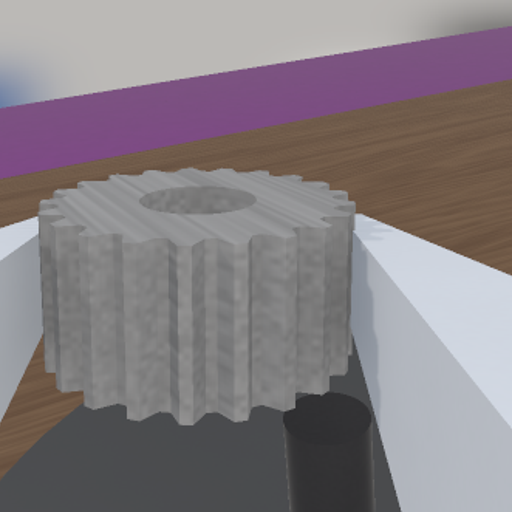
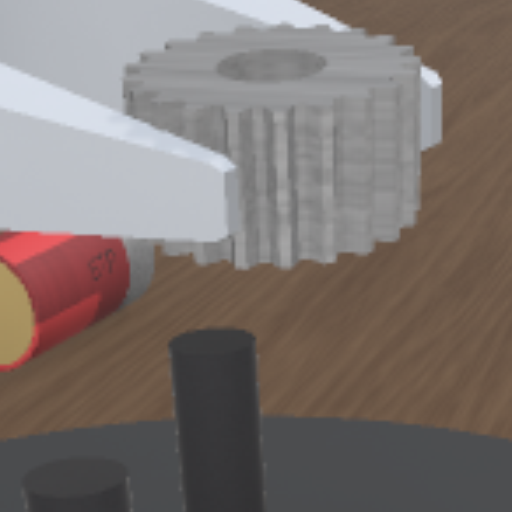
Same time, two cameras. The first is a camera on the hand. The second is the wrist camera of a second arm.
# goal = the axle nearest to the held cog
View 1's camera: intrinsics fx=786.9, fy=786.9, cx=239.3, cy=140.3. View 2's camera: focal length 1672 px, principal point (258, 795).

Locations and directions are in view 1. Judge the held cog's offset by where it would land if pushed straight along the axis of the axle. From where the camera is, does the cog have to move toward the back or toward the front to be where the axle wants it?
back
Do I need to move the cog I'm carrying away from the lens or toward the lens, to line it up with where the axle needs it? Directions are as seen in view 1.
I need to move it away from the lens.
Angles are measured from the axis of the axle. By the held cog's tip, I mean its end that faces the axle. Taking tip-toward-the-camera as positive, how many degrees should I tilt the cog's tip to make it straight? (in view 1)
-5 degrees
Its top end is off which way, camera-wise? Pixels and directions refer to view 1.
Away from the camera.
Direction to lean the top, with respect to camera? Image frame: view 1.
Toward the camera.
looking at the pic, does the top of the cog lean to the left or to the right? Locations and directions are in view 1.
right
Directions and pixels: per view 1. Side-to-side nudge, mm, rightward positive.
17.2 mm
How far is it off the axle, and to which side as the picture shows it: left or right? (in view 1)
17.2 mm to the left
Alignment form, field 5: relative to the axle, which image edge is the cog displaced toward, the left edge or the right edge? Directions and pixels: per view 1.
Left edge
